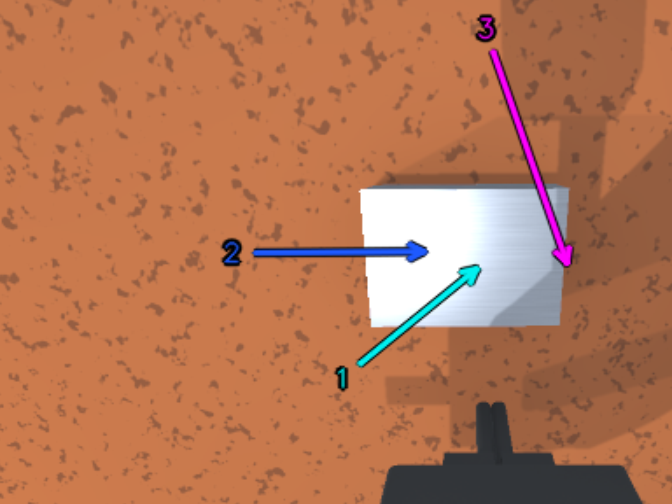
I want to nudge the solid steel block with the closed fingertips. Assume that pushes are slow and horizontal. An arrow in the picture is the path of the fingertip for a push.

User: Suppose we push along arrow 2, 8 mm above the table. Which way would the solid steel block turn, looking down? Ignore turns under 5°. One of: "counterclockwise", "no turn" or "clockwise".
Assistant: no turn
